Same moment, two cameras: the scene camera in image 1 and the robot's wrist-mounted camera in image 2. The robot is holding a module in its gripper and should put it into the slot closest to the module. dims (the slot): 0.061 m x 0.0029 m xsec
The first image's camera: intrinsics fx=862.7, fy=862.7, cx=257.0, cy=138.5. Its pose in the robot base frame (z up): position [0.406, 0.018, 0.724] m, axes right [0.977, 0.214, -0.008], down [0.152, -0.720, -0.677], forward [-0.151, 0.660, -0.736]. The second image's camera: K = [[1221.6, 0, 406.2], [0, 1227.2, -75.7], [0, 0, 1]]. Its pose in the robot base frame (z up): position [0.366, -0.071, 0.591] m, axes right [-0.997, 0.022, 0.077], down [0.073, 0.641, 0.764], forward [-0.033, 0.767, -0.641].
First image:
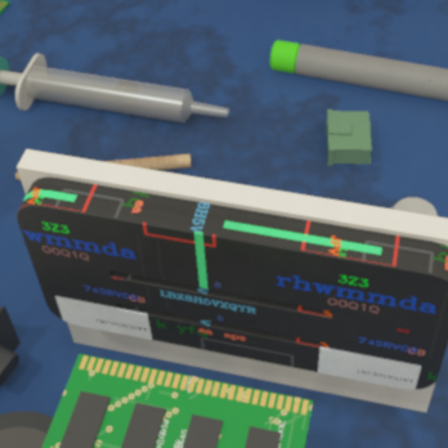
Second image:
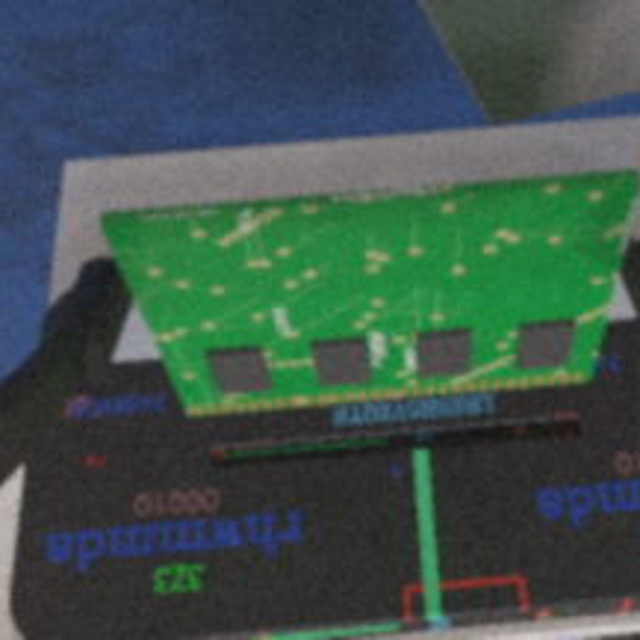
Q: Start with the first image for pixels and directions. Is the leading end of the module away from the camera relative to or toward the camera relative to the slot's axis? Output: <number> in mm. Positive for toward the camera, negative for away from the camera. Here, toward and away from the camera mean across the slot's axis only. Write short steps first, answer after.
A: The first image: leading end at (193, 377), slot at (218, 294)
The second image: leading end at (390, 393), slot at (395, 441)
Let g be the gap along the axis, d the offset away from the first image's camera, and s the offset to the right in the first image
s ≈ -0.1 mm
In the first image it looks 21.1 mm out along the axis: 0.86 g + 0.51 d = 21.1
In the second image it looks 6.6 mm out along the axis: 0.29 g + 0.93 d + 0.2 s = 6.6
Solving: g = 24.9 mm, d = -0.7 mm
So: 0.7
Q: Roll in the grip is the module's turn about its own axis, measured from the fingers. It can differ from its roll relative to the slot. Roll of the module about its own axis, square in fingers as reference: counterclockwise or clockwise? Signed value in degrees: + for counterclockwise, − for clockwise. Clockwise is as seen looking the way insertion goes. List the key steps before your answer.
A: Across its leading end, its midline runs from (83, 355) to (309, 400)
Square in the fingers, that would run from (82, 353) to (308, 402)
So it's rolled about 2° counterclockwise
So: 2
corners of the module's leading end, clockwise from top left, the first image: (82, 353), (309, 399), (309, 402), (83, 357)
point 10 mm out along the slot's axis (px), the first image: (209, 326)
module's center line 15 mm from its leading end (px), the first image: (177, 435)
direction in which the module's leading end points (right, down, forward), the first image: [0.21, -0.72, 0.66]
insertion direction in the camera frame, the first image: [0.21, -0.72, 0.66]
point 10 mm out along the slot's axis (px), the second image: (393, 421)
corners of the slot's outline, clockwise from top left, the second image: (210, 448), (576, 416), (579, 434), (210, 467)
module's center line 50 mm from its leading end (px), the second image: (376, 244)
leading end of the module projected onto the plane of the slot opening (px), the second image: (395, 446)
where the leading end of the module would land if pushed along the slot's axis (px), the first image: (218, 292)
